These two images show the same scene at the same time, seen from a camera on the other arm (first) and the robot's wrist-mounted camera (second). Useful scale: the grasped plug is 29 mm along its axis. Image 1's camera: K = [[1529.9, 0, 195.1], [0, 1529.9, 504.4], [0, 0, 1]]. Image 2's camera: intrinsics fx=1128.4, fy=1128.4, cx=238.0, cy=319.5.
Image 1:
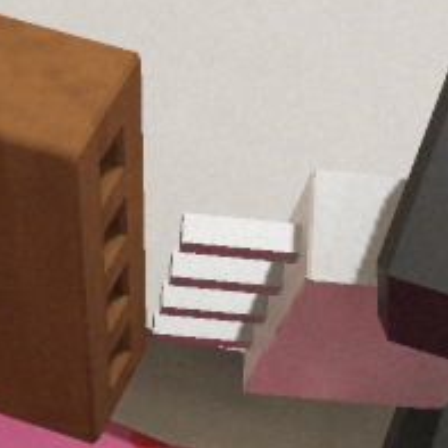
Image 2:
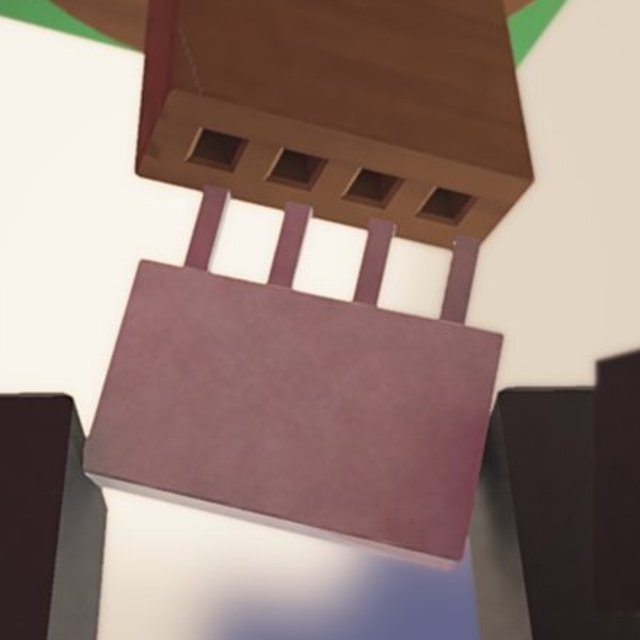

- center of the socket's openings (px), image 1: [116, 267]
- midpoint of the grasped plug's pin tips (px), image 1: [166, 282]
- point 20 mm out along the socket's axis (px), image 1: [334, 333]
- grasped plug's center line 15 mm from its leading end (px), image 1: [336, 299]
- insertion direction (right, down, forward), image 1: [-0.93, -0.31, 0.19]
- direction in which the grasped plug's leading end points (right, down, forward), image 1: [-0.99, -0.08, -0.11]
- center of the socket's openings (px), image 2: [334, 179]
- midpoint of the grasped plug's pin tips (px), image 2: [340, 216]
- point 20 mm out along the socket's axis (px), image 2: [342, 353]
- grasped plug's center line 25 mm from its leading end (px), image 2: [279, 473]
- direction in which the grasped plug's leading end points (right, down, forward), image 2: [0.24, -0.93, 0.28]
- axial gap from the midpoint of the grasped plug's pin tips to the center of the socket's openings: 5 mm
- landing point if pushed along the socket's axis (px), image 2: [338, 178]
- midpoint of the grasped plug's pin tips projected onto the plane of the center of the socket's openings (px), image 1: [115, 267]
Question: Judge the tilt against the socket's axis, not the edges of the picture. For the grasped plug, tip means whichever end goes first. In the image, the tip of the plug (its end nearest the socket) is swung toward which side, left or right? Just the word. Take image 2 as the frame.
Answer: right
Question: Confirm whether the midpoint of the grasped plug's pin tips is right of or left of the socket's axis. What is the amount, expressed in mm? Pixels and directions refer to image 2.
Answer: 0 mm
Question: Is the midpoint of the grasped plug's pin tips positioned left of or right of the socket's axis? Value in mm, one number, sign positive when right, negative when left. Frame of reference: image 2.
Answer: 0
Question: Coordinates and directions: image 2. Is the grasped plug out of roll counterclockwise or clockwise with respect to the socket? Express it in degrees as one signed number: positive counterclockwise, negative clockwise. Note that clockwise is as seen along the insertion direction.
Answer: +21
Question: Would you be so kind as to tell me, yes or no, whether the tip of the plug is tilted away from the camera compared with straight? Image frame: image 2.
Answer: No
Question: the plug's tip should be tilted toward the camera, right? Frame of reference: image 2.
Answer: no
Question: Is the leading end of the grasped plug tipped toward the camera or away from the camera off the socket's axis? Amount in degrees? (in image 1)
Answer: toward, 19°
